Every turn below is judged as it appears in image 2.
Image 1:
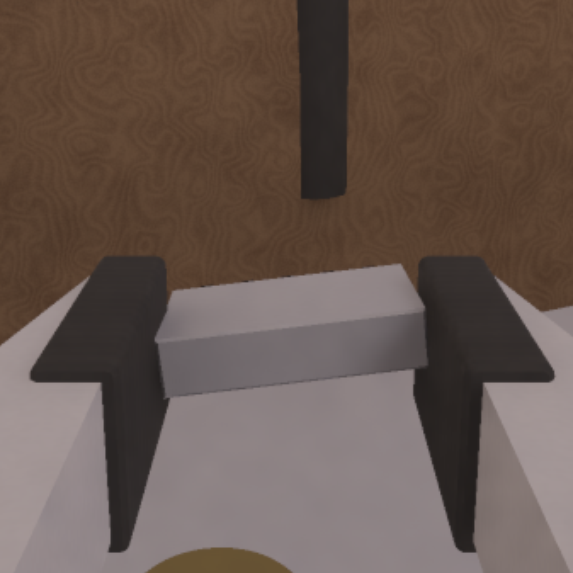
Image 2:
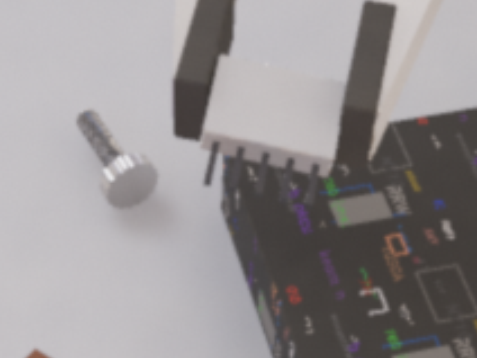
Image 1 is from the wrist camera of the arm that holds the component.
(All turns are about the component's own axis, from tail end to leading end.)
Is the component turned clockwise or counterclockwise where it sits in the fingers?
clockwise
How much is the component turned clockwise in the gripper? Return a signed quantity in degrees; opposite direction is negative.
7
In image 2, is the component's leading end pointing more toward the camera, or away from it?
toward
